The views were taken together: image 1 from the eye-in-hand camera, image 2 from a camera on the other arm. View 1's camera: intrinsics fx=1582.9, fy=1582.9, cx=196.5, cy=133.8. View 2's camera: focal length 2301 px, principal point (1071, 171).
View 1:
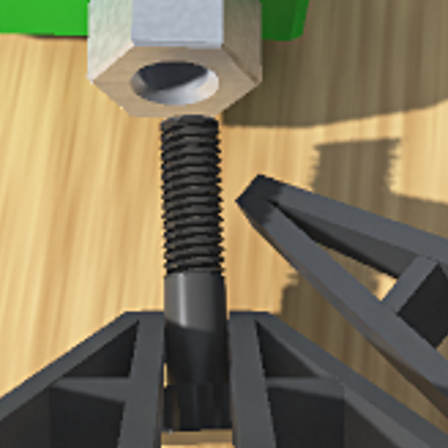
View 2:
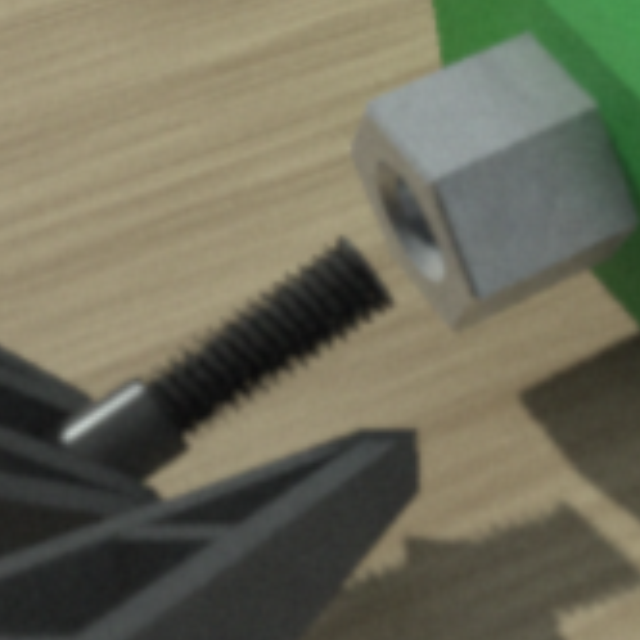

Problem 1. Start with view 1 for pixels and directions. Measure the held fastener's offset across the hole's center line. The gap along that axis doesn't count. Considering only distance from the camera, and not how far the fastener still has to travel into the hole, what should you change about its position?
Move it closer to the camera
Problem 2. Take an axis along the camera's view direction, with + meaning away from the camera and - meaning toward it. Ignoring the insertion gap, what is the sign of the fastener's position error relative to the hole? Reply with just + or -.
+
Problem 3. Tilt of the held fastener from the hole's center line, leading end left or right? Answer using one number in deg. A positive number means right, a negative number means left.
-2
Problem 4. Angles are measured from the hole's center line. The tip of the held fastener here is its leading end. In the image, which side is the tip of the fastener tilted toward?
Left
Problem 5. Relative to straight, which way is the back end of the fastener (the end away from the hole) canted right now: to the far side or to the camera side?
Far side
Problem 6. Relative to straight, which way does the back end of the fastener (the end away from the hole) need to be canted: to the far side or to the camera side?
Camera side
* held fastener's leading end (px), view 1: (189, 122)
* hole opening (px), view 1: (174, 83)
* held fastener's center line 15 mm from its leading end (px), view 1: (194, 276)
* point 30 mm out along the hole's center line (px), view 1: (172, 381)
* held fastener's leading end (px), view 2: (369, 270)
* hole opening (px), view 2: (408, 222)
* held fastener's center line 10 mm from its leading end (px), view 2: (233, 363)
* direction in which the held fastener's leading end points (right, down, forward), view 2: [0.74, -0.57, 0.37]
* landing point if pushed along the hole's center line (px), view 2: (422, 246)
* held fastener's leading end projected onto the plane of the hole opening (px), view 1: (189, 88)
